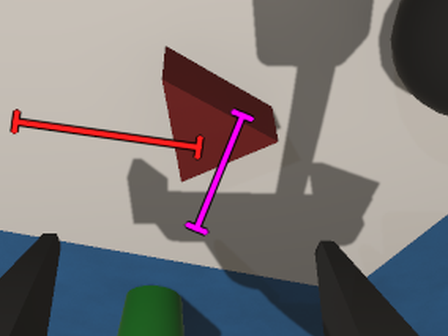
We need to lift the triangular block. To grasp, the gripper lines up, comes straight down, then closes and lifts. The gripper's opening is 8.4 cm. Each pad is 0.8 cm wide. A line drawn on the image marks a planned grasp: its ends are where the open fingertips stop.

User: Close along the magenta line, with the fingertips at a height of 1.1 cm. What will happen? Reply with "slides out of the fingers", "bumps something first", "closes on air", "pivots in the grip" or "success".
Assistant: bumps something first
